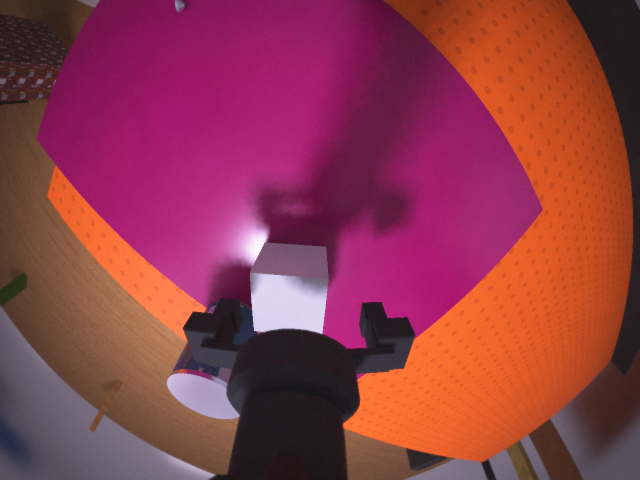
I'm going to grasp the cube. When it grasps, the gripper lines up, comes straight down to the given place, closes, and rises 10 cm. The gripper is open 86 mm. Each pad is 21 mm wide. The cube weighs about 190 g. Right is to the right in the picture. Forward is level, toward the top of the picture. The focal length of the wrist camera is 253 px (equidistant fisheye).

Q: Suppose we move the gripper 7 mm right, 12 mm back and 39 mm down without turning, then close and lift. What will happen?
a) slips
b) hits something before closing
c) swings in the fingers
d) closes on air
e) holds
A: b

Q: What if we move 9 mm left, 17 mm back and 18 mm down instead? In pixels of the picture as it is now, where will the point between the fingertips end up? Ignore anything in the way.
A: (290, 315)

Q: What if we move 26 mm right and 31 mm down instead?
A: (334, 289)
